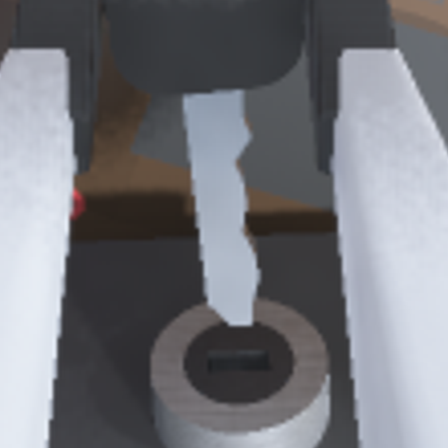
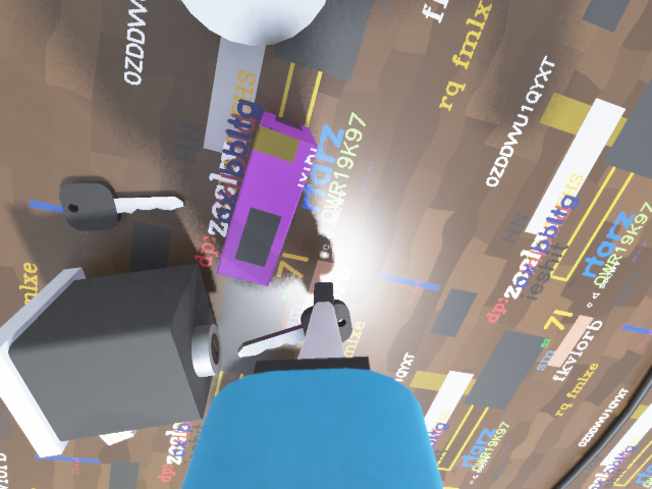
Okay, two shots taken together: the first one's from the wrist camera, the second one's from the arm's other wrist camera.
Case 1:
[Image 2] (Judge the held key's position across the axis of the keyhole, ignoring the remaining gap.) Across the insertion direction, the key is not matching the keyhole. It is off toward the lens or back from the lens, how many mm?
Toward the lens, 2.8 mm.
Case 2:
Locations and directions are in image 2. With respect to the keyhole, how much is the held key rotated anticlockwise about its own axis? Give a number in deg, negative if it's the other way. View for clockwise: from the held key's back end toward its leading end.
0
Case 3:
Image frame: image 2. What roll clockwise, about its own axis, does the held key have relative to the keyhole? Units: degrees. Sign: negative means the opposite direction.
0
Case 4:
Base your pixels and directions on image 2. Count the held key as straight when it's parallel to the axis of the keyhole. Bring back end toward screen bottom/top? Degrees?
Toward screen bottom, 9°
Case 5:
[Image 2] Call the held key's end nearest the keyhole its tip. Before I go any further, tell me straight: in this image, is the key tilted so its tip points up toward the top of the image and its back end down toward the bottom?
No
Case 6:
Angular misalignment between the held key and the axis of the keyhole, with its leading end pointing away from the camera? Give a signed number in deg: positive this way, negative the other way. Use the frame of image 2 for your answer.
-5
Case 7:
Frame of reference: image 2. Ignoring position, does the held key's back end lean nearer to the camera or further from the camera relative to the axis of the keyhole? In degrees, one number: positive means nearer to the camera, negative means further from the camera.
-5
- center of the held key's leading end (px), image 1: [241, 318]
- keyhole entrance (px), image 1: [238, 361]
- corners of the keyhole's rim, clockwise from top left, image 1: [208, 352], [269, 350], [270, 370], [208, 372]
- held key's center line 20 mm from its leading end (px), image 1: [221, 150]
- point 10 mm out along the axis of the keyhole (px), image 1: [235, 291]
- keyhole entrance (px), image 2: [215, 348]
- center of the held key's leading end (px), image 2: [238, 353]
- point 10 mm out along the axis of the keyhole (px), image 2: [239, 345]
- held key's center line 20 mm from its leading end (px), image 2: [286, 338]
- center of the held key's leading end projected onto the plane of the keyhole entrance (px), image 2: [214, 356]
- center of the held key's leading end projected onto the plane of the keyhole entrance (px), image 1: [245, 389]
